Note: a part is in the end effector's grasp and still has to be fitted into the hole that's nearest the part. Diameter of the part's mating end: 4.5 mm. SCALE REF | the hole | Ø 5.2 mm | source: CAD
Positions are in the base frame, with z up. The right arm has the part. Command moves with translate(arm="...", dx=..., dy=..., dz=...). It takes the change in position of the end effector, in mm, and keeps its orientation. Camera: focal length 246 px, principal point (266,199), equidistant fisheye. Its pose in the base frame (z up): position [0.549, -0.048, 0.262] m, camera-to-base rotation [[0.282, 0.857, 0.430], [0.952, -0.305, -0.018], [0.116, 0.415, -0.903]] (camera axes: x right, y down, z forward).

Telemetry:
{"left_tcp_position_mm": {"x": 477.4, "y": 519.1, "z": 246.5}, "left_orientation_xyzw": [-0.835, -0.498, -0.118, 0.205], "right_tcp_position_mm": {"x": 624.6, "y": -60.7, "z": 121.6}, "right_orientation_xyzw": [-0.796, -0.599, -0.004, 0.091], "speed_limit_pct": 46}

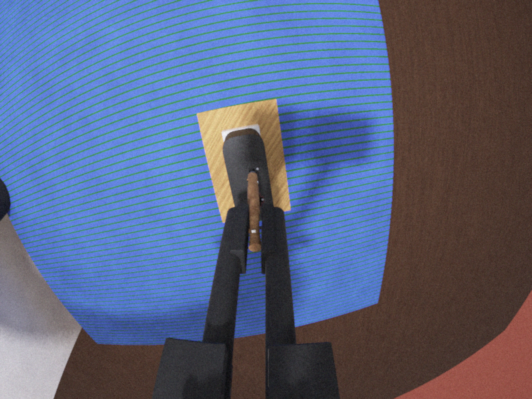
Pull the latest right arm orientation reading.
[-0.796, -0.599, -0.004, 0.091]

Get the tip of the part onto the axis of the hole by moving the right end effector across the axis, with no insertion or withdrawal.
translate(arm="right", dx=2.7, dy=-0.7, dz=0.0)
